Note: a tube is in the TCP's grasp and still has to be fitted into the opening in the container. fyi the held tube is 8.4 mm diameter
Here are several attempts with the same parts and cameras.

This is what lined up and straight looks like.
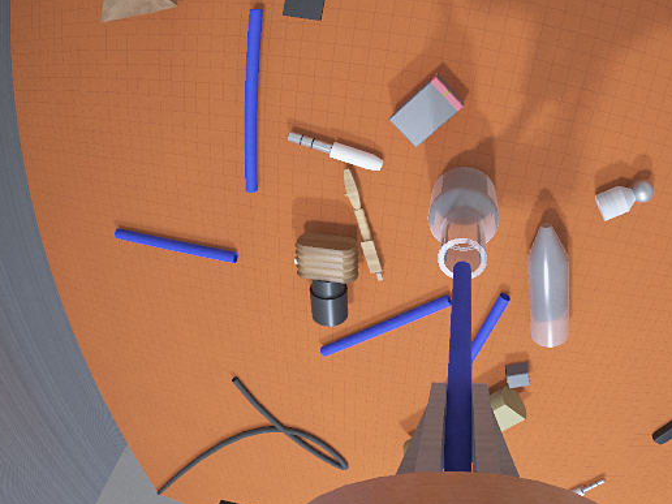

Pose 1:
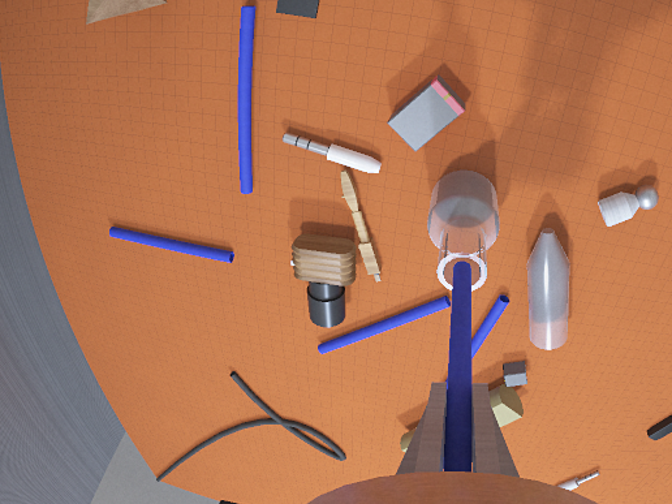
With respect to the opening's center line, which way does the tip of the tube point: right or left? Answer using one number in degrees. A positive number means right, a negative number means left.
0
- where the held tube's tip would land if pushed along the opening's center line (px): (462, 267)
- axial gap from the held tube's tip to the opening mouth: 1.0 mm

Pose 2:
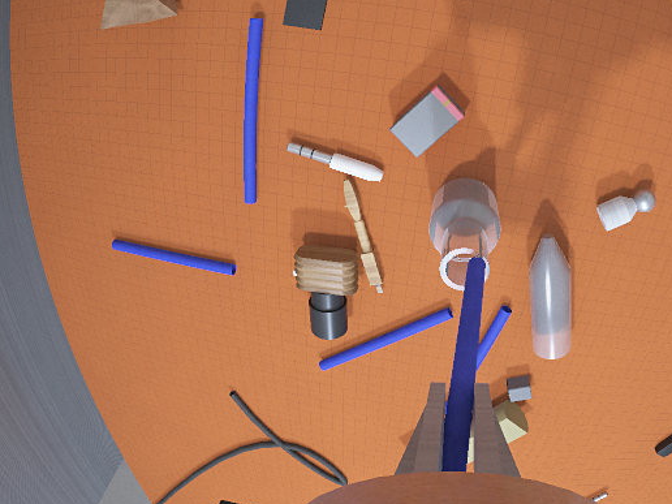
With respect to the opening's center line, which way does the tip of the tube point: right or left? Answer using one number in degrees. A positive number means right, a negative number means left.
+5
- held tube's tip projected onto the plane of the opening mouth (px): (476, 260)
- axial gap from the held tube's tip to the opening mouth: 3.5 mm
